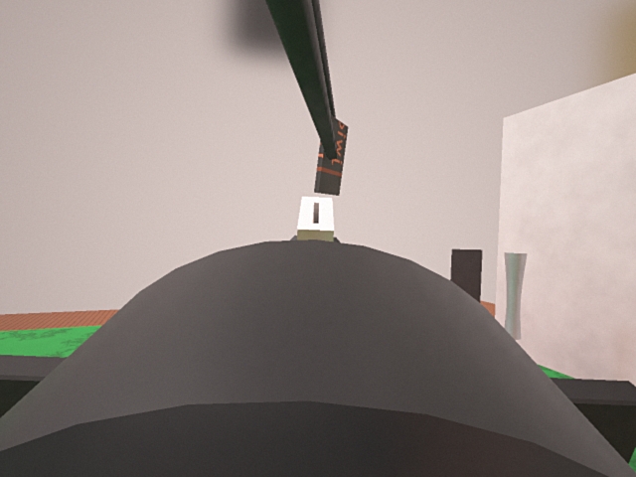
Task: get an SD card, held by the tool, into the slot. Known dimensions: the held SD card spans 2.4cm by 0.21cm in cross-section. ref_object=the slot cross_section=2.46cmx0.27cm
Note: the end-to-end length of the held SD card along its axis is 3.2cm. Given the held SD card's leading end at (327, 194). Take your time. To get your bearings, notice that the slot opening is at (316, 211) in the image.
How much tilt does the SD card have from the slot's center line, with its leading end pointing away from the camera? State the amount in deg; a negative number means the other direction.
-20
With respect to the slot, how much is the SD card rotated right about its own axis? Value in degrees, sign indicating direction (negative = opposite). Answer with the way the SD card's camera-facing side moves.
-26
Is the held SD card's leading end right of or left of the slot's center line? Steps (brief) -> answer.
Leading end at (327, 194), slot at (316, 211)
Gap along the axis ≈ 8.0 mm
Pushed straight in, it lands at (326, 211)
Its miss has a component of 9.9 px right
Scale that way ≈ 2.22 px/mm
Offset = 9.9 / 2.22 = 4.5 mm
Final answer: right
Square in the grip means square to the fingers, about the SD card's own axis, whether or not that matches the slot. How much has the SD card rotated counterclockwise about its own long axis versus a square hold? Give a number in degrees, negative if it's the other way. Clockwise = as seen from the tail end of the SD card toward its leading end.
-26
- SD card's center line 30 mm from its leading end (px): (336, 124)
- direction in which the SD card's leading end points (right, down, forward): [-0.12, 0.98, 0.13]
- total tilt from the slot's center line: 21 degrees
